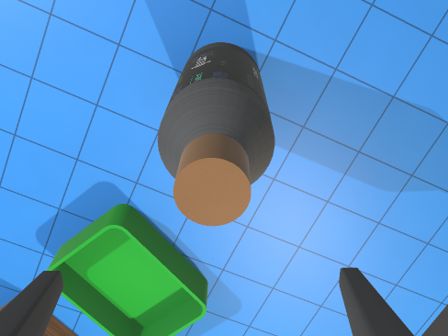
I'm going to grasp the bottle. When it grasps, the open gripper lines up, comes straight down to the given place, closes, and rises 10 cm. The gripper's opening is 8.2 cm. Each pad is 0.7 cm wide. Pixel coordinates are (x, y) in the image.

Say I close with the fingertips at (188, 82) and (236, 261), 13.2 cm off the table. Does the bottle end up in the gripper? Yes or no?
Yes
